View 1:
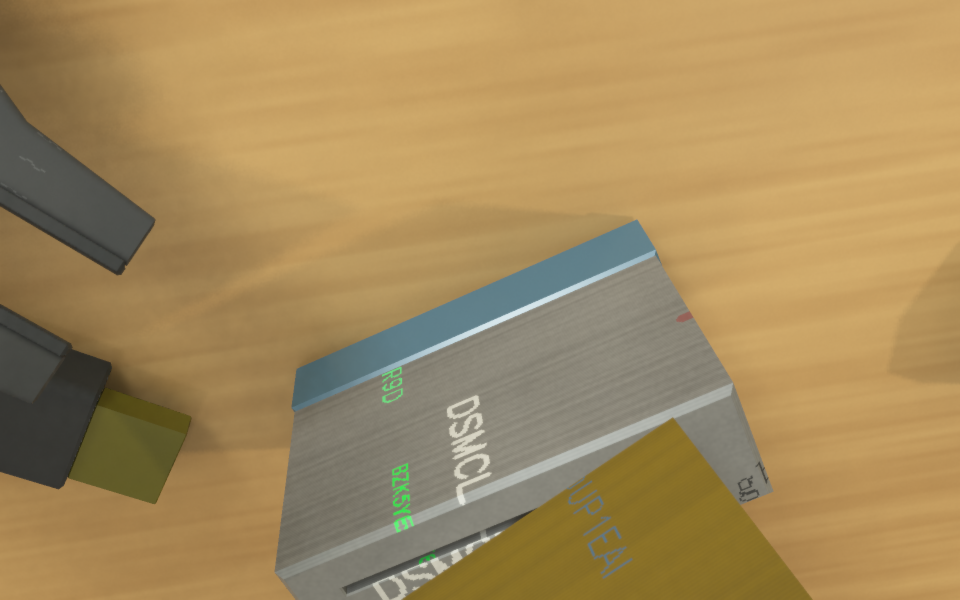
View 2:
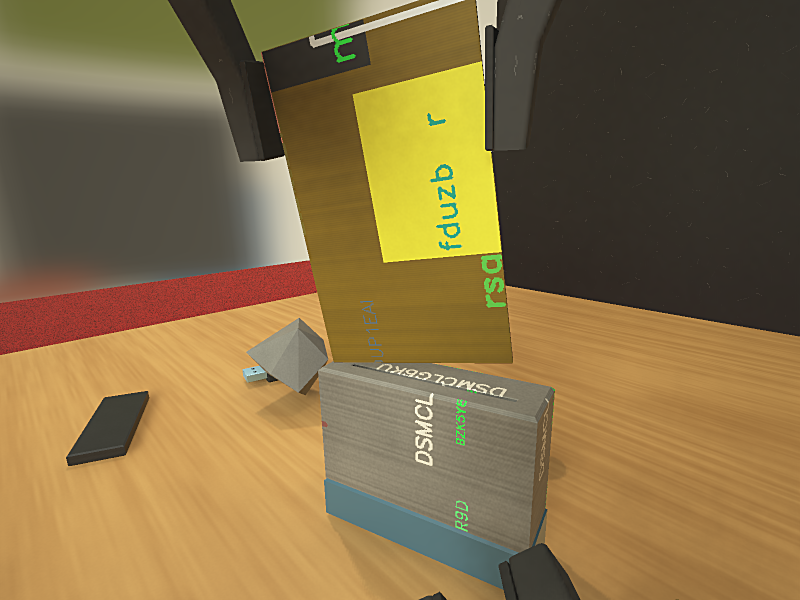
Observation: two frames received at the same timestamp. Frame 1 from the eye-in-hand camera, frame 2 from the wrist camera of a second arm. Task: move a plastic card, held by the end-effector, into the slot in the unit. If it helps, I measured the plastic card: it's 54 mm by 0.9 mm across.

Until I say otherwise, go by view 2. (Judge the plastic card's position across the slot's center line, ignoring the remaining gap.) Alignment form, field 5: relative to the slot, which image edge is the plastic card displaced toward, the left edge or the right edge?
Left edge
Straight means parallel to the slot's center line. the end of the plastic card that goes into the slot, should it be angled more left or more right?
left
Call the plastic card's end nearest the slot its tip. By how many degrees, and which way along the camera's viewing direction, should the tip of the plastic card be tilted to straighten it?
3° toward the camera
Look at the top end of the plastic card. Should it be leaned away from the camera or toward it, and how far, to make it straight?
Away from the camera, 3 degrees
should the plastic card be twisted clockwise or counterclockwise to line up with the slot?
clockwise
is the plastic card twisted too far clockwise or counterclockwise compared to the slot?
counterclockwise
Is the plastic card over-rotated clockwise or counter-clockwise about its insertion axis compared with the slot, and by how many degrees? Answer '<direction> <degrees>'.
counter-clockwise 9
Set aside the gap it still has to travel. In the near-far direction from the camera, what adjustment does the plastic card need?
Move it farther from the camera.
